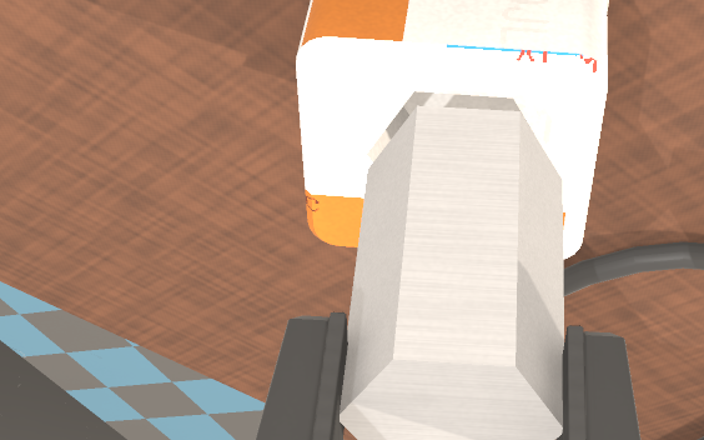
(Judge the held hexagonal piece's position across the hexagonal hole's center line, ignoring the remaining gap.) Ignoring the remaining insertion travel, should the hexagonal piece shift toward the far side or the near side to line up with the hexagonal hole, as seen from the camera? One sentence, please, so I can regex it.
It should shift toward the far side.

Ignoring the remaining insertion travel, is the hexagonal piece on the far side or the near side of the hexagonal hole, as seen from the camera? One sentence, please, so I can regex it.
It is on the near side.

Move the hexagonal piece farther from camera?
Yes

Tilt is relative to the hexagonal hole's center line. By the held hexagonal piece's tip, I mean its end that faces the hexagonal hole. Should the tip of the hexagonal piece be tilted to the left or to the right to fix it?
The tip should be tilted to the right.

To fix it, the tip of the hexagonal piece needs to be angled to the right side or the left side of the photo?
It needs to be angled to the right side.

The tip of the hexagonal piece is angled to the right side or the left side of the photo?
It is angled to the left side.

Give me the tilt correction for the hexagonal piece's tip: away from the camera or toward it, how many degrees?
Away from the camera, 2°

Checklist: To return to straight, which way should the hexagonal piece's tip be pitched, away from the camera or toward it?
The tip should be pitched 2° away from the camera.

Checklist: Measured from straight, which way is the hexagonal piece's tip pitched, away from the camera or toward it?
The tip is pitched 2° toward the camera.

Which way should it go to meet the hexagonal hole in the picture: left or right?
Left
